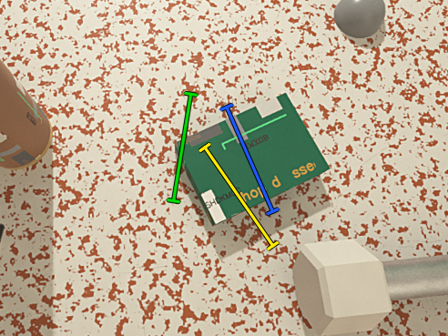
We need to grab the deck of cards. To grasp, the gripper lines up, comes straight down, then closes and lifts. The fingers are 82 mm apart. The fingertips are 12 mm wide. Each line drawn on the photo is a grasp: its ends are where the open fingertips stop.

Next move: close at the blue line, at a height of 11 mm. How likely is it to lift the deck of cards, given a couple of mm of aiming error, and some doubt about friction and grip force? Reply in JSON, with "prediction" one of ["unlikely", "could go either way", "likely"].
{"prediction": "likely"}
